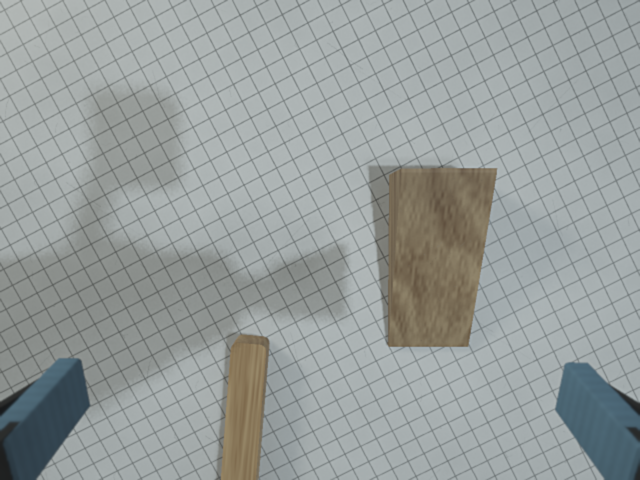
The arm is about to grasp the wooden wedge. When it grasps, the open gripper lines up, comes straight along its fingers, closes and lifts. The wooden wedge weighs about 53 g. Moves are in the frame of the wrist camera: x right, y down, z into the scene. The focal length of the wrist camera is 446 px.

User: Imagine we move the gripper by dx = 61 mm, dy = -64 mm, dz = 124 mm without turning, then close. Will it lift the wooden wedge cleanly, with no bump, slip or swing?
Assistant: Yes
